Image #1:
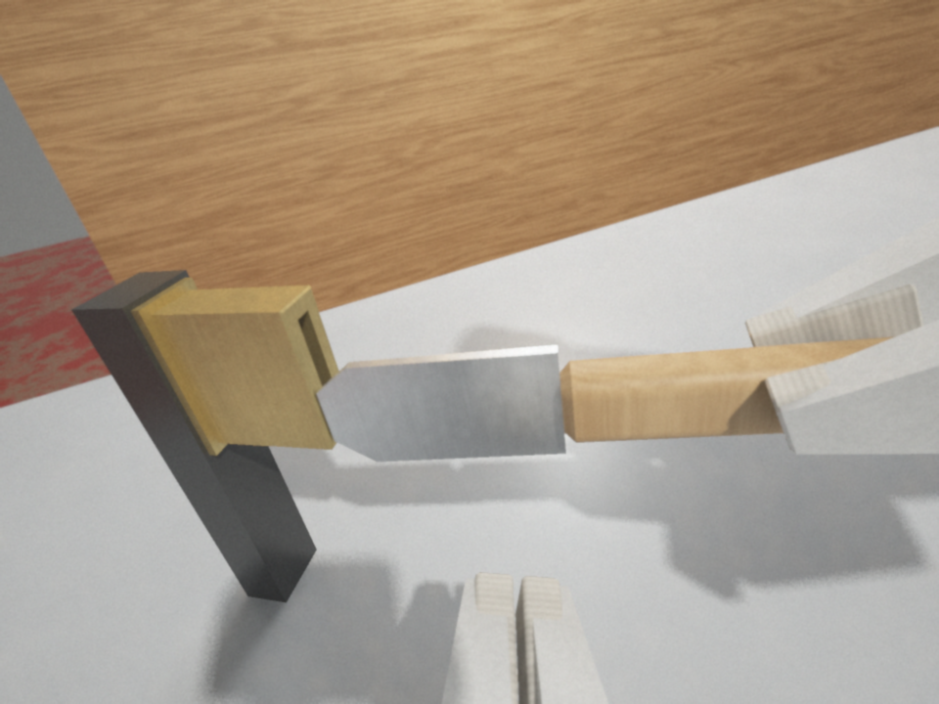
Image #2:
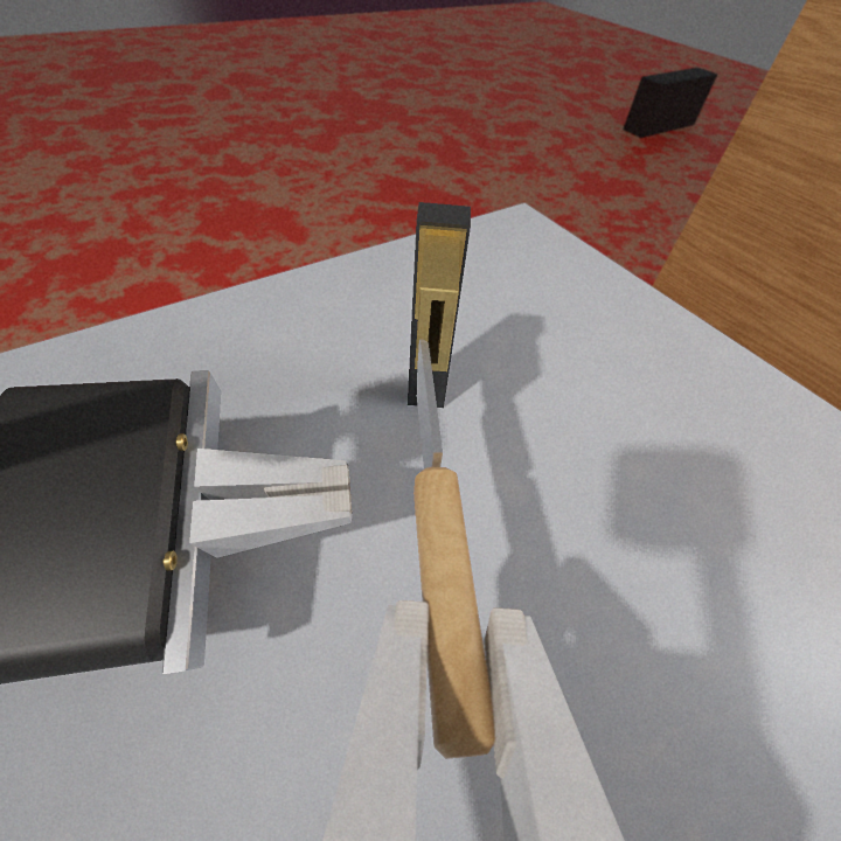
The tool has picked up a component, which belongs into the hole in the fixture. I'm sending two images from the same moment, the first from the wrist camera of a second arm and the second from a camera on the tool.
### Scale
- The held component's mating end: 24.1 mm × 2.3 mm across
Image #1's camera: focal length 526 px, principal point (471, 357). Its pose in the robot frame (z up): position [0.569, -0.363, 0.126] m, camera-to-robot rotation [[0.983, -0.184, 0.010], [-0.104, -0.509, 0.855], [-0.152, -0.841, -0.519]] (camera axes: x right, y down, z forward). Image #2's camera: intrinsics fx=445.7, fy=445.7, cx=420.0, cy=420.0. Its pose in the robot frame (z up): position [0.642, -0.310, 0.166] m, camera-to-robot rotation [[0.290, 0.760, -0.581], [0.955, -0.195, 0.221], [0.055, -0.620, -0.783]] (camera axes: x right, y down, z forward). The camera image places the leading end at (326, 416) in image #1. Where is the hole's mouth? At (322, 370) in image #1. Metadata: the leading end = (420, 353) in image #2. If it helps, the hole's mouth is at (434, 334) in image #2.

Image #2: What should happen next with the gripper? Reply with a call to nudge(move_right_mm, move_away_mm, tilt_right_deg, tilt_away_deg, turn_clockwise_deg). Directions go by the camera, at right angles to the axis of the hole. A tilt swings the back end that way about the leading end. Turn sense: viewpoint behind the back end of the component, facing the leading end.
nudge(4.3, -8.6, -8, 0, 0)

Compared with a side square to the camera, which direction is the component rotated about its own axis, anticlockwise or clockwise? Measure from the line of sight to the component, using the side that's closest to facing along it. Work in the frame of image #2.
Clockwise

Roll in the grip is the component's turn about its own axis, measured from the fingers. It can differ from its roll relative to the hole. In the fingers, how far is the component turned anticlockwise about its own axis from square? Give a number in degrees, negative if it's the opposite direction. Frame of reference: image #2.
0.0
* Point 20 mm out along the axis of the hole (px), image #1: (413, 371)
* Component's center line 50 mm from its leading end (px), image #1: (573, 401)
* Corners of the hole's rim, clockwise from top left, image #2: (431, 299), (445, 301), (437, 364), (425, 363)
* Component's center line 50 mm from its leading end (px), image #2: (435, 485)
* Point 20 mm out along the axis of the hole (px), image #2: (431, 380)
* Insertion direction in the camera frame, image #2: [0.06, -0.78, 0.62]
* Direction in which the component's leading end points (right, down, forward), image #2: [-0.08, -0.78, 0.62]
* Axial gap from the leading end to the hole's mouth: 0.3 mm
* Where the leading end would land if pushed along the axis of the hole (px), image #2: (420, 353)
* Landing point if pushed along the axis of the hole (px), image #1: (325, 416)
